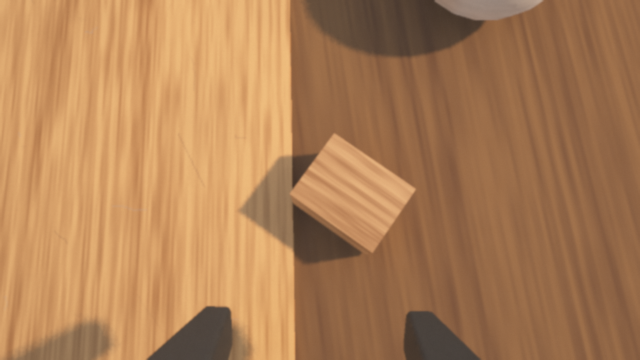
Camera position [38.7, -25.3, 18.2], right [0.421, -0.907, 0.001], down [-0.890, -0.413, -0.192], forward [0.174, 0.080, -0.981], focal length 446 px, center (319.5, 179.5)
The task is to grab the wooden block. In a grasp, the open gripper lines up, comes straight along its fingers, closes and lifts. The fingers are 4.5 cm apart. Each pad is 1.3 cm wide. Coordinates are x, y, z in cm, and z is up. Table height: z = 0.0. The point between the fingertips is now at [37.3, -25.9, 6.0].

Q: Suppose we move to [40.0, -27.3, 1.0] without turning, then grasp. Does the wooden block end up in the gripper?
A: No.
